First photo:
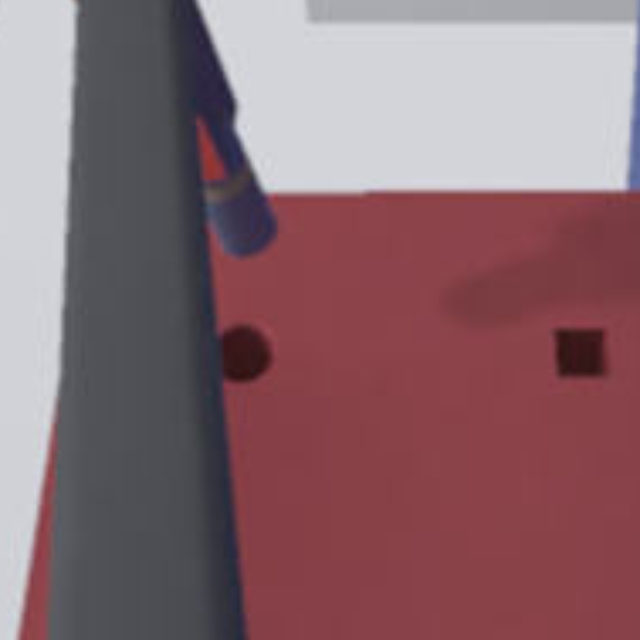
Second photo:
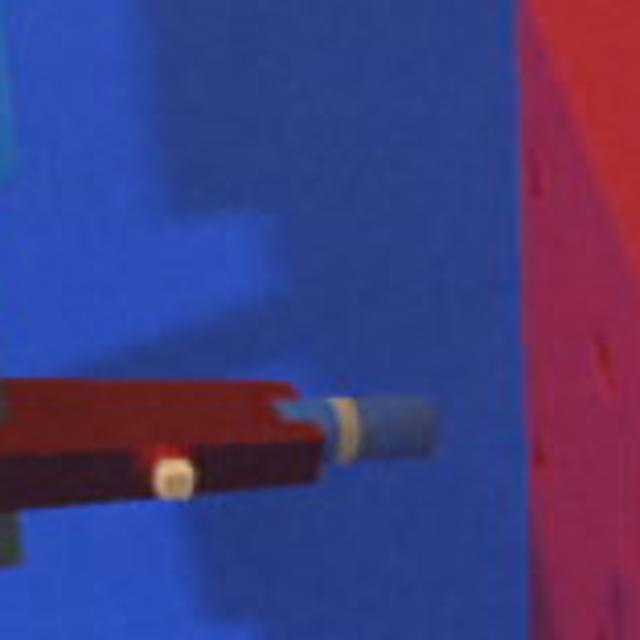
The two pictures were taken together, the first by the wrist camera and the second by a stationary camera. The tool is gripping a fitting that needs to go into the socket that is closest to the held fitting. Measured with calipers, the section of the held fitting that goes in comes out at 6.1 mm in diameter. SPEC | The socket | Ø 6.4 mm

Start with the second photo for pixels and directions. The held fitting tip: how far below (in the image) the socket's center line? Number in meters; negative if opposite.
0.0035
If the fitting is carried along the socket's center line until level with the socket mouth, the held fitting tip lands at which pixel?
(611, 402)
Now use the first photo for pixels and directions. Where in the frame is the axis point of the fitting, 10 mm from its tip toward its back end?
(217, 164)
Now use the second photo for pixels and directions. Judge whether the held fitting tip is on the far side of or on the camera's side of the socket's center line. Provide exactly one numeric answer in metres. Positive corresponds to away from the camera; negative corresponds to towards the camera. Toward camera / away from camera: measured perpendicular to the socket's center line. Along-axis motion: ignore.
-0.0017
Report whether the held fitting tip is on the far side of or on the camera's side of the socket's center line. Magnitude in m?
0.0017 m to the camera's side
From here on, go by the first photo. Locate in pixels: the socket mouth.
(243, 353)
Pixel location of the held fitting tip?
(250, 235)
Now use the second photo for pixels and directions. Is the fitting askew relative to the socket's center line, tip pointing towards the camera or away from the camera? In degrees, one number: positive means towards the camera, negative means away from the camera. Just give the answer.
-19
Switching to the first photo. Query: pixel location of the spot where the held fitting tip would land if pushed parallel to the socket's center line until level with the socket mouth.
(263, 322)
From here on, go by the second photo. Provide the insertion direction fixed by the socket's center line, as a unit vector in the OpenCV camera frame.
[0.98, -0.15, 0.15]
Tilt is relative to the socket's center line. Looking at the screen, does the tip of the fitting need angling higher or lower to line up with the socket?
Higher
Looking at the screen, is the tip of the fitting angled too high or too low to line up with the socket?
Too low
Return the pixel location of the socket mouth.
(603, 365)
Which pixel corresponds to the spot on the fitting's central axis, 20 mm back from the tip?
(228, 435)
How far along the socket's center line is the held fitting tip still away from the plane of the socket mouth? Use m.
0.0180 m
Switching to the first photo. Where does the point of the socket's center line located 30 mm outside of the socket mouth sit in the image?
(217, 202)
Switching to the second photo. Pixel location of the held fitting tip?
(424, 427)
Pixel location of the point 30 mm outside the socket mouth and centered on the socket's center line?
(291, 406)
